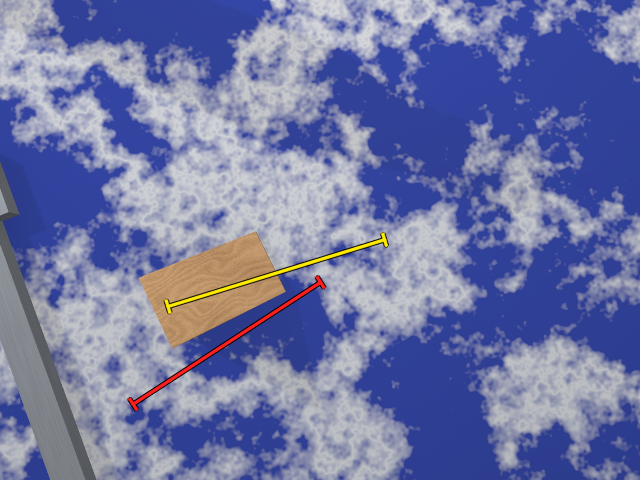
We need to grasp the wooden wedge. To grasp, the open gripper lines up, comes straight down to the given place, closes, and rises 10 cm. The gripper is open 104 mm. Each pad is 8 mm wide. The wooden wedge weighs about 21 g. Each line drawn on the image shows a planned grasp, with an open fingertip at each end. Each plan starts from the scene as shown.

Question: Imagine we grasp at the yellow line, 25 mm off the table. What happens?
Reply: A finger hits the wooden wedge on the way in.

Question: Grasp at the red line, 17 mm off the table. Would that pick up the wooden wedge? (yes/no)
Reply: no
